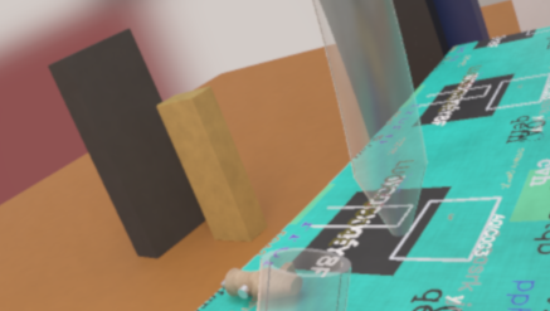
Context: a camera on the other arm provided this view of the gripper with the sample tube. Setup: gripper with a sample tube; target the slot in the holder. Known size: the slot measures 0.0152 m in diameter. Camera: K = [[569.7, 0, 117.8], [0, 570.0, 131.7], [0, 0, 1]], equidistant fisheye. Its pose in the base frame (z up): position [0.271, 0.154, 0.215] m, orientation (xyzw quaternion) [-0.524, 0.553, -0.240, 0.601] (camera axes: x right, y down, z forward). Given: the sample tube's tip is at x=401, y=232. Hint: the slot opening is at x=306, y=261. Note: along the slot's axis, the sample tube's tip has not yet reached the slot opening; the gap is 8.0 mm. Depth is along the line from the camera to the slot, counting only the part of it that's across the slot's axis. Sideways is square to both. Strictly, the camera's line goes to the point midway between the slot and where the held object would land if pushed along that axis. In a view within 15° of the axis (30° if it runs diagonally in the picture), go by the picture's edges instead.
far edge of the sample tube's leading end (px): x=400, y=228
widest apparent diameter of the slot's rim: 73 px
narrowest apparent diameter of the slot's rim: 23 px
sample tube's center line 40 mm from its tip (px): x=358, y=25
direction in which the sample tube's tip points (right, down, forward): [0.28, 0.96, 0.10]
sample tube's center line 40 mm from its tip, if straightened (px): x=410, y=20

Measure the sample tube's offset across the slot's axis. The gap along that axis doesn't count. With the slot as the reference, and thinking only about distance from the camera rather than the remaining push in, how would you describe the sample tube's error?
Closer to the camera than the target

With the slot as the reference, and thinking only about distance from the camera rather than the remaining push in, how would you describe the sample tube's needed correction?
Further from the camera

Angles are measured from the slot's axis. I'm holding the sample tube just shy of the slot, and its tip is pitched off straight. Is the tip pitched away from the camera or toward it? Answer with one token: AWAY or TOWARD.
AWAY

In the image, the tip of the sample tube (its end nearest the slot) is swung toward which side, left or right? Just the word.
right

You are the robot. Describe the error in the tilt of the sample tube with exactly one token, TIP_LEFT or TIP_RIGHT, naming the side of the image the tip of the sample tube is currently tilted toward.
TIP_RIGHT

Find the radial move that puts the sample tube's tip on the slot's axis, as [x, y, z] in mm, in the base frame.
[4.4, 17.1, 6.0]

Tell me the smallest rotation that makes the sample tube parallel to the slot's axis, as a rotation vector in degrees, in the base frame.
[15, 6, -1]

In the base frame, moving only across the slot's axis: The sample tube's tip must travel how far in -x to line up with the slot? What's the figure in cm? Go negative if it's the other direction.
-0.44
